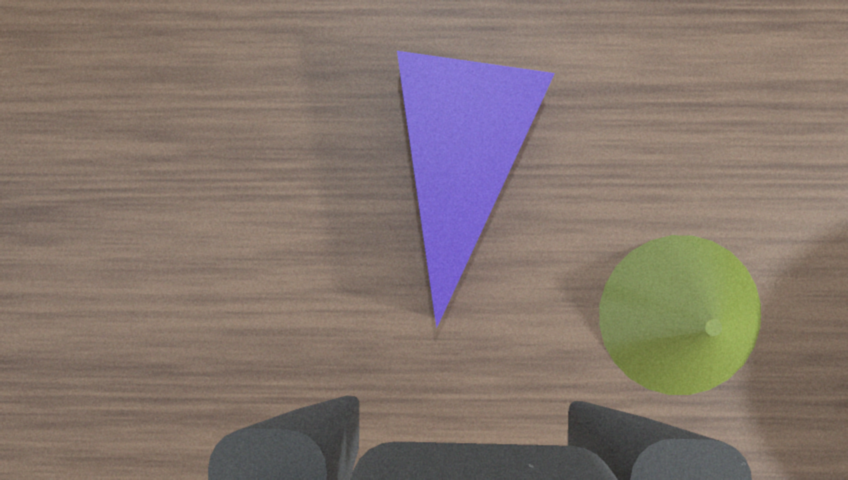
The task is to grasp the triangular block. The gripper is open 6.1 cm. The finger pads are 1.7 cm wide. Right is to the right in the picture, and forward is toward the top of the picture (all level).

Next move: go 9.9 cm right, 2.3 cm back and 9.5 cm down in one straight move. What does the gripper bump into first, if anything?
Nothing
